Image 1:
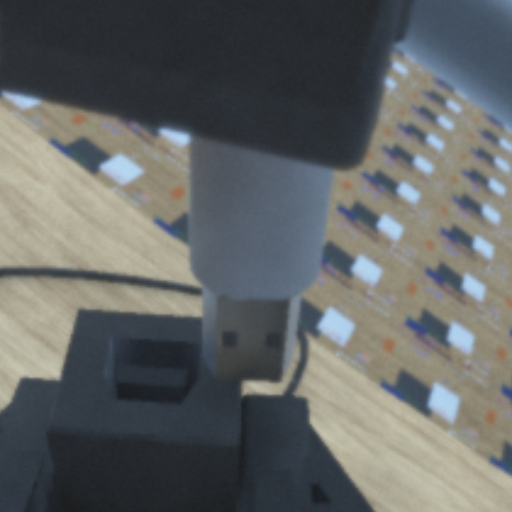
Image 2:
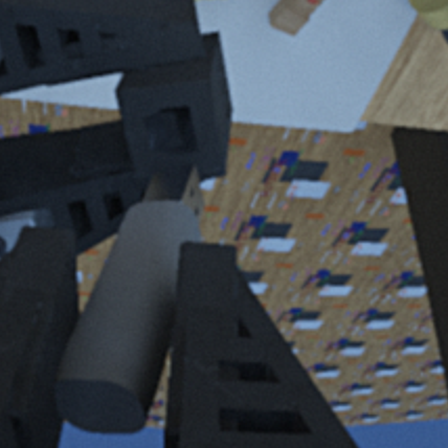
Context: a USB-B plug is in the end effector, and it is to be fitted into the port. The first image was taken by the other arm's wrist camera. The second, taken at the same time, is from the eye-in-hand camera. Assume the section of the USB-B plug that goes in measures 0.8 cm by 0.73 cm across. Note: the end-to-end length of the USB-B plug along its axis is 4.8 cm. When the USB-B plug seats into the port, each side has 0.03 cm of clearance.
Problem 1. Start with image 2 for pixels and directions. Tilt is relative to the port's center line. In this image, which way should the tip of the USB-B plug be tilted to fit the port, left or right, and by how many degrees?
Left, 4 degrees
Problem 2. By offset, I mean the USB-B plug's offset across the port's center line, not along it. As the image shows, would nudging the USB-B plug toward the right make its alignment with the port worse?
Yes
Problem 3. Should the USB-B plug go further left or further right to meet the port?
left
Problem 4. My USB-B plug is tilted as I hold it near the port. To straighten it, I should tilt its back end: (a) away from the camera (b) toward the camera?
b
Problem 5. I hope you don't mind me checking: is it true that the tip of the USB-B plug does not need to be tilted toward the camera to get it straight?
Yes
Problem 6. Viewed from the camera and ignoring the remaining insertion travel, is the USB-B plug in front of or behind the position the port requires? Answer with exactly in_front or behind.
behind
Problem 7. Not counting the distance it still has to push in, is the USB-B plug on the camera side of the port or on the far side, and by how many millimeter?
On the far side, 7.9 mm.
